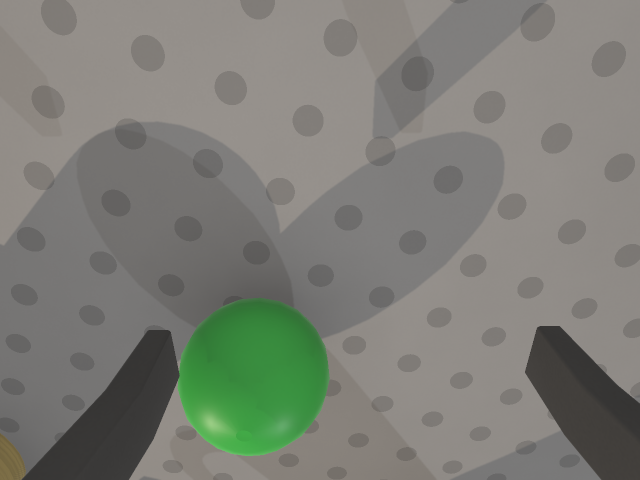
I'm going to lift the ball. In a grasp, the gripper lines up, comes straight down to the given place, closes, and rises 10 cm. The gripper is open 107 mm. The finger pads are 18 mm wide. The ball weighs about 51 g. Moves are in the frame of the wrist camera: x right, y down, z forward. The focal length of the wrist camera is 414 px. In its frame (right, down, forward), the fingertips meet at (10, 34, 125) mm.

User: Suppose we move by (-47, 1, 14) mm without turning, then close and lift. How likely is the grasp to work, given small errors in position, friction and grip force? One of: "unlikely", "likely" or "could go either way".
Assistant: could go either way

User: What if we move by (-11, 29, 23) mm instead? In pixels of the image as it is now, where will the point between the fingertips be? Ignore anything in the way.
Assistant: (317, 417)

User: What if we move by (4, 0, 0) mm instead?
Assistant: (367, 352)

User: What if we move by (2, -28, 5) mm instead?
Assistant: (357, 257)

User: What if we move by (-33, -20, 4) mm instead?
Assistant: (246, 284)

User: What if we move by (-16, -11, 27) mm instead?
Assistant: (304, 302)
